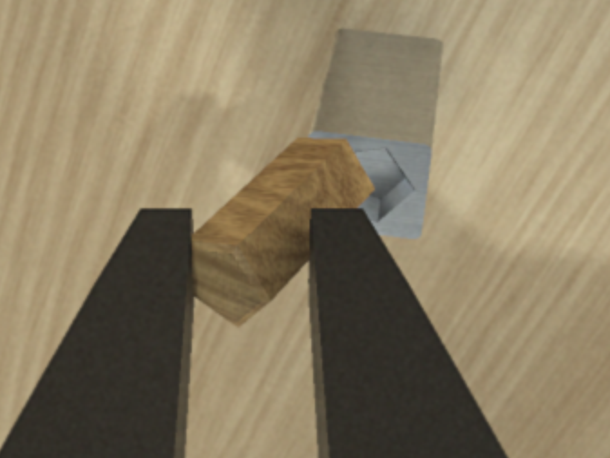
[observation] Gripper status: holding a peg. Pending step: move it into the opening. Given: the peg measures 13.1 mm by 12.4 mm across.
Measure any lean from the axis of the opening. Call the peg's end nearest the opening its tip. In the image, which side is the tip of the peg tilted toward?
Right

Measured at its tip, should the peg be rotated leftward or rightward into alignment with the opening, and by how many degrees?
Leftward, 22°

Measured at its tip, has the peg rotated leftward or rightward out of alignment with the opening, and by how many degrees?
Rightward, 22°

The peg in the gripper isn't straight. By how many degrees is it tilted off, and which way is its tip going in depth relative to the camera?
3°, tip toward the camera

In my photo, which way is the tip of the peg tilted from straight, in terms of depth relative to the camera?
Toward the camera

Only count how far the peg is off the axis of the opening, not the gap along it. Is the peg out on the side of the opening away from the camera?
No

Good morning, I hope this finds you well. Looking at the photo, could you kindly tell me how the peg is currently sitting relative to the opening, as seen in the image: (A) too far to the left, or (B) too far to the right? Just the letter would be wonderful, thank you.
A

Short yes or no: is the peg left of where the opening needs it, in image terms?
Yes
